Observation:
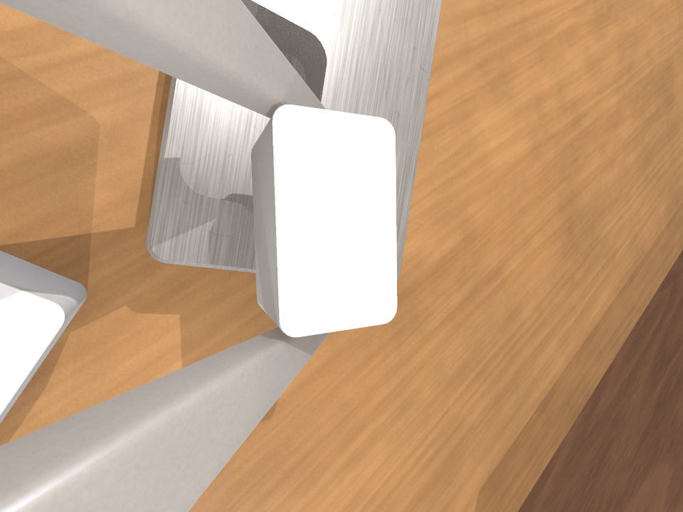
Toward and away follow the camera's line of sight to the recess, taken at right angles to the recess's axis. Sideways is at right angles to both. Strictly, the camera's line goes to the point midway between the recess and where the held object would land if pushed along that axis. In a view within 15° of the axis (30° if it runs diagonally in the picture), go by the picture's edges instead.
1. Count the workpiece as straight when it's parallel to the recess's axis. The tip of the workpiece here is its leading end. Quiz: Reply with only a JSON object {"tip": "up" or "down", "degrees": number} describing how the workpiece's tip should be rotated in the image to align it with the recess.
{"tip": "up", "degrees": 4}
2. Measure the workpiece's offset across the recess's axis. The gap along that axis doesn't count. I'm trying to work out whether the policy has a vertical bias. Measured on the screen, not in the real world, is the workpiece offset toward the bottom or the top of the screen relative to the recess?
Bottom
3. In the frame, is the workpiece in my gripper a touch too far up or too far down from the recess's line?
down
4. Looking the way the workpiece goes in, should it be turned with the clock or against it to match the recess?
With it
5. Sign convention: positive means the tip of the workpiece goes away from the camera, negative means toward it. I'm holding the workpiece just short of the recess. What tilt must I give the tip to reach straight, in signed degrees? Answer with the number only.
-5
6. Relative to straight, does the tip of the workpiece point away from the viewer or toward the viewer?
away
